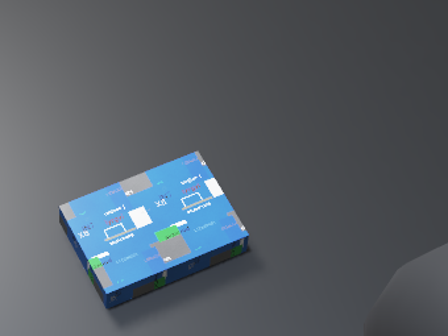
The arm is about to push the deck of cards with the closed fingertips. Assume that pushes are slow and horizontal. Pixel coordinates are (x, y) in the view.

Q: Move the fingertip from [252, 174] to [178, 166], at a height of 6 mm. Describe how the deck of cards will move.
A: It slides, and turns counterclockwise by about 20° (seen from above).
